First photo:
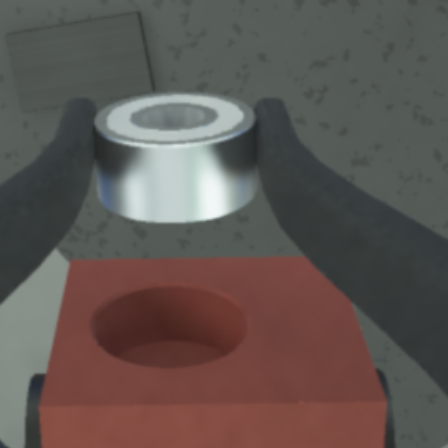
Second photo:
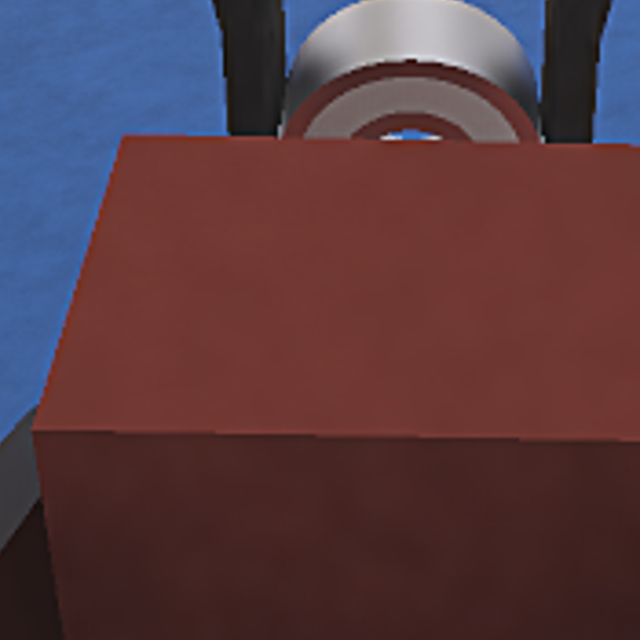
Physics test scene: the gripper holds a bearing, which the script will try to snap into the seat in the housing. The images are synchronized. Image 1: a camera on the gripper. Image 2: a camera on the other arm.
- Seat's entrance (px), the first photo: (170, 321)
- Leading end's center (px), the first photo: (177, 187)
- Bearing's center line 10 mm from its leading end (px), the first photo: (174, 127)
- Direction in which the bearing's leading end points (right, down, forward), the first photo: [0.04, 0.95, 0.32]
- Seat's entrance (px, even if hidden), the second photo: (380, 366)
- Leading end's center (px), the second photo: (410, 172)
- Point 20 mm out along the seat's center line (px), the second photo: (392, 212)
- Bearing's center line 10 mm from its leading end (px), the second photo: (411, 110)
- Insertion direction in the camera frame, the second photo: [0.00, 0.53, -0.85]
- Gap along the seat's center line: 0.024 m
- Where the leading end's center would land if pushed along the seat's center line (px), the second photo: (399, 355)
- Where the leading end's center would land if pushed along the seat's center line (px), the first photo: (179, 325)
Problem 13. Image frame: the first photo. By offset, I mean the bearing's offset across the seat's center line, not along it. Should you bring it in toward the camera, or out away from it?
Out away from it
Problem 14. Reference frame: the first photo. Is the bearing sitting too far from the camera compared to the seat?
No
